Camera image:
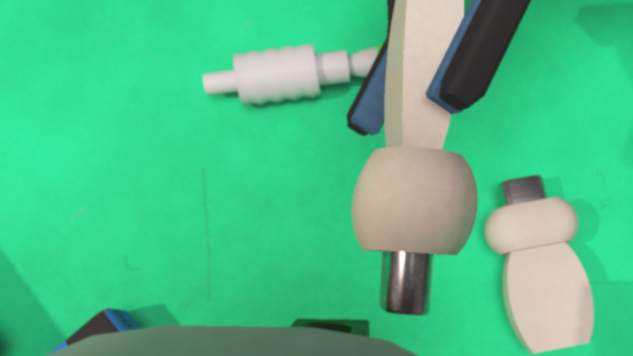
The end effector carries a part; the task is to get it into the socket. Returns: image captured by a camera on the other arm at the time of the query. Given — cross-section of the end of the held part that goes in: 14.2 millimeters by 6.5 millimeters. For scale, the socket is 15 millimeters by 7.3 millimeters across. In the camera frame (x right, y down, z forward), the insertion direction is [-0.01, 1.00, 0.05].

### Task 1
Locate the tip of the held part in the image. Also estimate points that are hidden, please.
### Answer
(403, 310)

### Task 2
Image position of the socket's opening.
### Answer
(325, 330)

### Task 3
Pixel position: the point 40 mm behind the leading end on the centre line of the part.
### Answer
(420, 42)

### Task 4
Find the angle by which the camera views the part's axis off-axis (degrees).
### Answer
85.0 degrees

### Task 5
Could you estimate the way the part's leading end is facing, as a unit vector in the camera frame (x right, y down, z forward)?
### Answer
[-0.06, 1.00, -0.02]

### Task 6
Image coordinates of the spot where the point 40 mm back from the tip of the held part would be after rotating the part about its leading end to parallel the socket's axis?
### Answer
(406, 36)

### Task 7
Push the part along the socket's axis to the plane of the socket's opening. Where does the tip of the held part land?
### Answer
(403, 330)

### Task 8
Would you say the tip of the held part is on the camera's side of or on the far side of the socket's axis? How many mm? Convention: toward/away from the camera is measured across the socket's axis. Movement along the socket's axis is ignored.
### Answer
far side, 0.2 mm

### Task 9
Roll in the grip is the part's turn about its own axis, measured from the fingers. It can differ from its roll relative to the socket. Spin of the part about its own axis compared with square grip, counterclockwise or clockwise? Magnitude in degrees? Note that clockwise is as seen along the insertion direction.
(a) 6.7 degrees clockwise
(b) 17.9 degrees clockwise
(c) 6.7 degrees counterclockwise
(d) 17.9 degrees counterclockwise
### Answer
b

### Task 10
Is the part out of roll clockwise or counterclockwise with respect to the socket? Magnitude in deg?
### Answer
counterclockwise, 6.8 degrees

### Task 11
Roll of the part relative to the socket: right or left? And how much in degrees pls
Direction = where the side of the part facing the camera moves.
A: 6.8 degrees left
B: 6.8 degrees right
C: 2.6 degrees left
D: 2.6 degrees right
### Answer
B

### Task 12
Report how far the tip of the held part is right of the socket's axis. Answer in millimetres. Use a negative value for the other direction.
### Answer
11.5

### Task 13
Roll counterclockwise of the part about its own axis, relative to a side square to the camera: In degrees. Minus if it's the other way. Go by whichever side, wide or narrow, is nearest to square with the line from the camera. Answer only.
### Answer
7.9

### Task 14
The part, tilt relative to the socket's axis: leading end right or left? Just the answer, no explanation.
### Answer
left

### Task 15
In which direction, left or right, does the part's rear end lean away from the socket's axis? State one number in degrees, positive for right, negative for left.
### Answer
3.2

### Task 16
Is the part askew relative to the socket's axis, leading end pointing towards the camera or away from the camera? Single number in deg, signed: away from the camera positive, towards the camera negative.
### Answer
-4.2

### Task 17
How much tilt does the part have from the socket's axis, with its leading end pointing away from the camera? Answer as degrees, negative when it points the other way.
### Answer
-4.2
